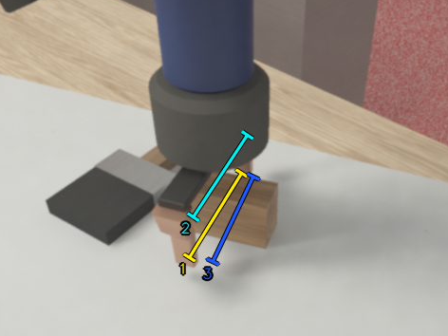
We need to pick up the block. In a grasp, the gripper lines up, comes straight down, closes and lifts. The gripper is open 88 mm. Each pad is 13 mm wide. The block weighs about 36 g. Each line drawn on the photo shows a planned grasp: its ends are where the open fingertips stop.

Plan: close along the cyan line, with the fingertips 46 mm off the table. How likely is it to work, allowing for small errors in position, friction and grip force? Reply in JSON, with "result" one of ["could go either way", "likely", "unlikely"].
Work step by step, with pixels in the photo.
Open fingertips: (193, 217) and (247, 135)
Way in: clear.
Between the pads: nothing. They close 9 mm short of it.
Answer: {"result": "unlikely"}
